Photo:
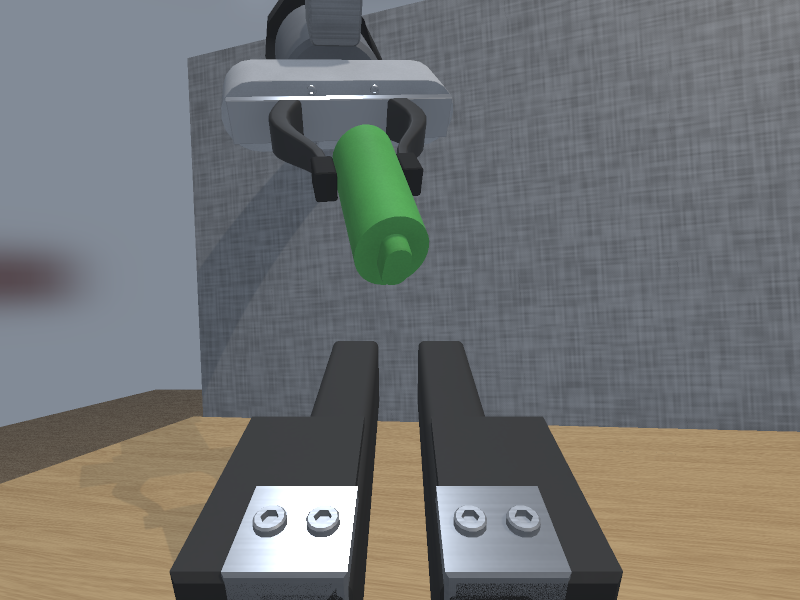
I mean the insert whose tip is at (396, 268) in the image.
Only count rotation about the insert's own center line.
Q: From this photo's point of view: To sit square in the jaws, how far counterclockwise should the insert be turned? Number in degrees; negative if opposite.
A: 6
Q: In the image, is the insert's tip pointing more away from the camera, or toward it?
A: Toward
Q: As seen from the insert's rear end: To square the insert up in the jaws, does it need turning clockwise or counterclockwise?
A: Clockwise
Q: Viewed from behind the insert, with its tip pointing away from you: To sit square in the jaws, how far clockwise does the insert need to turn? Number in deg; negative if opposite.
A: 6
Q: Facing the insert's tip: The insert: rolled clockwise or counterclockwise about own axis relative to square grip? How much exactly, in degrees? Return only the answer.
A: 6° clockwise
